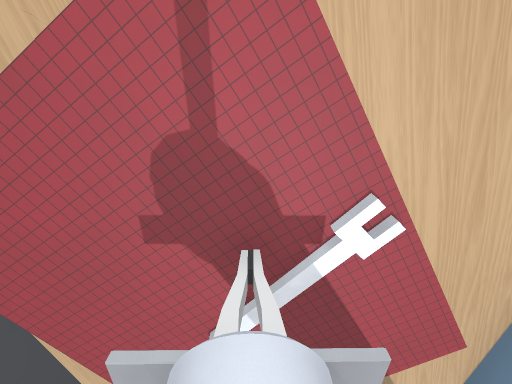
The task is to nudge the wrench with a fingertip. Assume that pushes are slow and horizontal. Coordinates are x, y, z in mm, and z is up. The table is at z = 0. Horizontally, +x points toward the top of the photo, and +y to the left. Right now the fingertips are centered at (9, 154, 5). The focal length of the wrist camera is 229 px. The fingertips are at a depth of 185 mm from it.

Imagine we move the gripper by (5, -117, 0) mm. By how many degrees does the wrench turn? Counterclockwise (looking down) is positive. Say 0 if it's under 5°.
-26

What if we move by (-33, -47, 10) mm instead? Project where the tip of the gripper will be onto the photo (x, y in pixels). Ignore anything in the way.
(307, 296)
